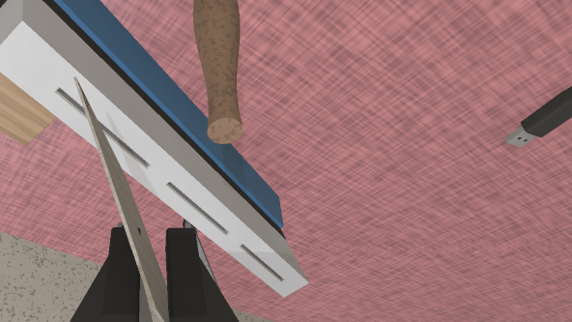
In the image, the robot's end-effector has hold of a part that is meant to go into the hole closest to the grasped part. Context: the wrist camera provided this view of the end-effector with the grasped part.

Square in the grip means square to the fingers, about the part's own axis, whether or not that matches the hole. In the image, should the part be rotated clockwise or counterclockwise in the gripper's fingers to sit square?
clockwise

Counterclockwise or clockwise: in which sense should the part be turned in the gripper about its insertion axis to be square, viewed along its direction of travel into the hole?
Clockwise

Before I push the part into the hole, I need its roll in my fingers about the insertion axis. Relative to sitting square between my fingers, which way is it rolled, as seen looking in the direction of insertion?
Counterclockwise

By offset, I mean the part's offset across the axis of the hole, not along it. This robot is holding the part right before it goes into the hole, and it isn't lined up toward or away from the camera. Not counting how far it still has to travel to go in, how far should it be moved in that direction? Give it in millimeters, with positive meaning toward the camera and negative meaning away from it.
-13 mm

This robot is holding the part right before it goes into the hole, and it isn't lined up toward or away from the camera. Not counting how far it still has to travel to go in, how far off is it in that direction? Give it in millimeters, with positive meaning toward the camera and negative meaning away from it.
+13 mm

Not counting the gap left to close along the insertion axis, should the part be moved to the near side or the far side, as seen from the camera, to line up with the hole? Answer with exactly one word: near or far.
far

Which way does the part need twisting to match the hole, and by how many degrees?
Counterclockwise, 23°

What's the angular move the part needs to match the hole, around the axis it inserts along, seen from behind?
23 degrees counterclockwise

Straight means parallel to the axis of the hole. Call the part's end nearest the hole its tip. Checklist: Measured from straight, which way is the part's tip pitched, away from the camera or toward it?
The tip is pitched 8° toward the camera.

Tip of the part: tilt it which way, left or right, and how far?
6° to the right

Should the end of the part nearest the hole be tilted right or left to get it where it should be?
right

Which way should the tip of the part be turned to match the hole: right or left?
Right

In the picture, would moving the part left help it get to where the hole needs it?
No
